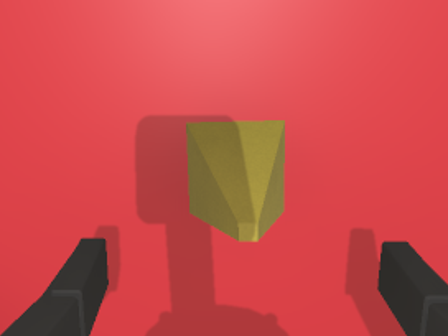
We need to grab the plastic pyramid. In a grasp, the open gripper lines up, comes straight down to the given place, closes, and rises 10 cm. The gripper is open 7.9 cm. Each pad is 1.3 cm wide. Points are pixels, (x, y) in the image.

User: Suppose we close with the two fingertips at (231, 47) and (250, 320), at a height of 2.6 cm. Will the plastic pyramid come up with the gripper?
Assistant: Yes
